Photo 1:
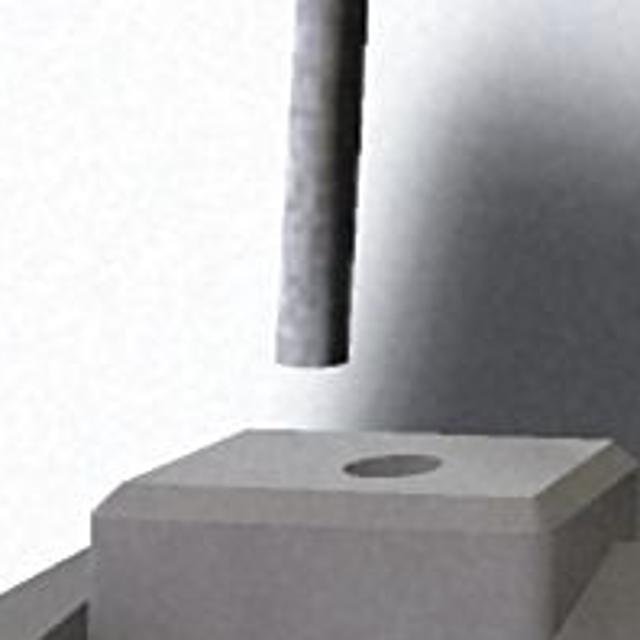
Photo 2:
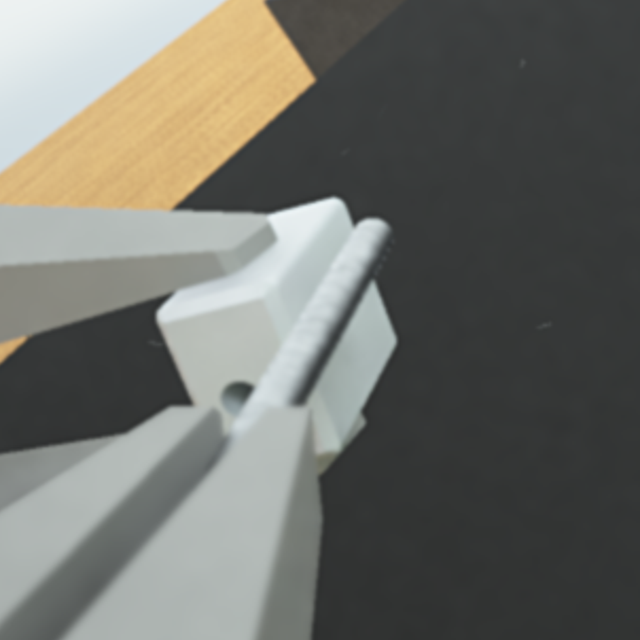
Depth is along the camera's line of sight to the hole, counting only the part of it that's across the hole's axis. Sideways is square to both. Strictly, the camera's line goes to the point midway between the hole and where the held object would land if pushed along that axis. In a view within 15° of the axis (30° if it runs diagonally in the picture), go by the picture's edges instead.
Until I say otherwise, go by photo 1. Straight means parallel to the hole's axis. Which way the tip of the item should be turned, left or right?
It should be turned to the right.
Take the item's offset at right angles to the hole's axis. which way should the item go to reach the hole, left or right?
right
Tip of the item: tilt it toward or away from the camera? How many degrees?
Toward, 2°
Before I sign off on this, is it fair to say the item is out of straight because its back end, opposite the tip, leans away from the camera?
No
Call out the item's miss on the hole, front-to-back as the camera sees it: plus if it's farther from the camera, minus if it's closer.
+31.5 mm
